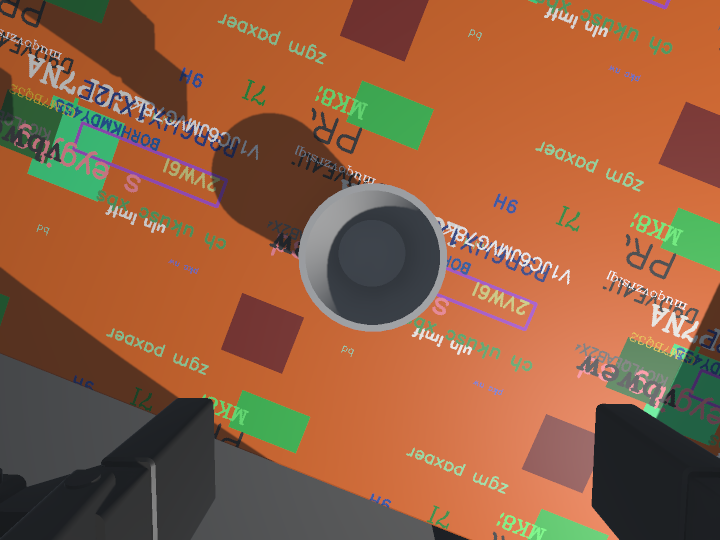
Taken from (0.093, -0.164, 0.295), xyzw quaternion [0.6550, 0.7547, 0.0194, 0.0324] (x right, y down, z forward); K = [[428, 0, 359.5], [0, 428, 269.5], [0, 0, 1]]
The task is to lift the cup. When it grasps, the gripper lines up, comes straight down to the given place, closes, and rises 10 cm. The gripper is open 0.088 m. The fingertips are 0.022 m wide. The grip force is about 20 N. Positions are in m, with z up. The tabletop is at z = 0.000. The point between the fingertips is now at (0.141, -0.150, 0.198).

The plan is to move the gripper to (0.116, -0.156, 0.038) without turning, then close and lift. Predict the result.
It's held firmly, and lifts cleanly.
